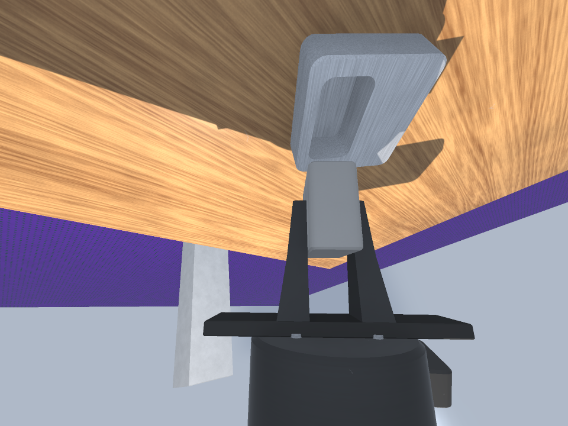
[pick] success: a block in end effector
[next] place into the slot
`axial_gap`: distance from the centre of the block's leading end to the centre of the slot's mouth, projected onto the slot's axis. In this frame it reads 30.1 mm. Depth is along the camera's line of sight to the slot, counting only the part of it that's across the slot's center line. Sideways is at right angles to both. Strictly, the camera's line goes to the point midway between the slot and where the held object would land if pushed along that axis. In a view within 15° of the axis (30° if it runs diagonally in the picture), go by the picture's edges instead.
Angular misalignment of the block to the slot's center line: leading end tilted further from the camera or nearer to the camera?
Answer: Nearer
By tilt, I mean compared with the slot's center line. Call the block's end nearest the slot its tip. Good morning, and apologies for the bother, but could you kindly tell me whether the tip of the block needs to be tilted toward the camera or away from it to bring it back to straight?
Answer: Away
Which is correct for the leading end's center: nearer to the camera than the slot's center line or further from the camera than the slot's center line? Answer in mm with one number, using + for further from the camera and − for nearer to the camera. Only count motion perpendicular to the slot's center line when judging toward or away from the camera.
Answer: 6
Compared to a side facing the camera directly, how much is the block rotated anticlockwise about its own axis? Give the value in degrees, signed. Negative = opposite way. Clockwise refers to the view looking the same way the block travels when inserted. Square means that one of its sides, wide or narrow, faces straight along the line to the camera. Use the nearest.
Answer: -10
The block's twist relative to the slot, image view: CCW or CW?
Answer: CCW
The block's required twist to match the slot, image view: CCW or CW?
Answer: CW
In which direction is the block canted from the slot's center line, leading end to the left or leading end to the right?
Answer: Right
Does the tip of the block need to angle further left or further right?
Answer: Further left
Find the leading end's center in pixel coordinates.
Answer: [325, 181]
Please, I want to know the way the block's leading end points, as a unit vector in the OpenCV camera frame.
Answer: [0.01, -0.96, 0.27]
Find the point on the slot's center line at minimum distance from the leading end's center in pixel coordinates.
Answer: [354, 161]
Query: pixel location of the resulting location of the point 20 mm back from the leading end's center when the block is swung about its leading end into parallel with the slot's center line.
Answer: [335, 211]
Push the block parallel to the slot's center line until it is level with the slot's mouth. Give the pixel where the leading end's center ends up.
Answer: [312, 144]
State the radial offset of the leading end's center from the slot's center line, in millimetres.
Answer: 19
